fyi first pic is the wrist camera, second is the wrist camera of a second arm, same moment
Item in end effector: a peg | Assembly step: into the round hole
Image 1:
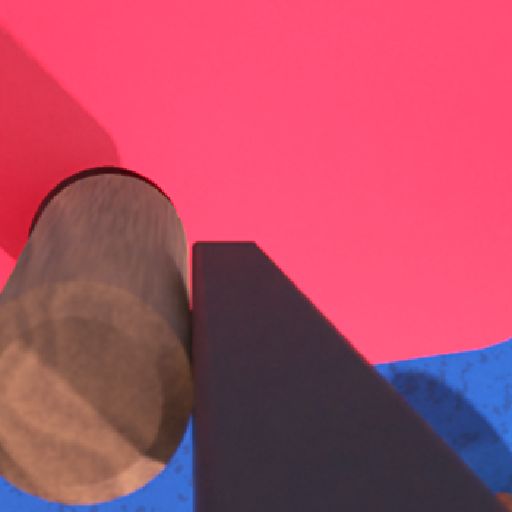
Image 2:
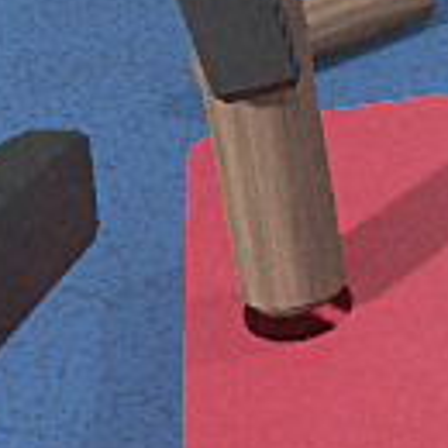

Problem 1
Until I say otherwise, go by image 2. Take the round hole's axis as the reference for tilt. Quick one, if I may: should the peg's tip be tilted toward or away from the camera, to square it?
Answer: Away
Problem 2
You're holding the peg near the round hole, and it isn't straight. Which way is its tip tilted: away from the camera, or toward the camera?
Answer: toward
